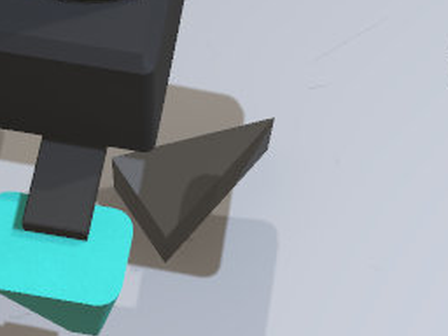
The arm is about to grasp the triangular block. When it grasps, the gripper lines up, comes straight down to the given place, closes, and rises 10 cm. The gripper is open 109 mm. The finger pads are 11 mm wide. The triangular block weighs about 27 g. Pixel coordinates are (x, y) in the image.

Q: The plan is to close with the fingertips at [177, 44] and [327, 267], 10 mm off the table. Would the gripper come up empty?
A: No
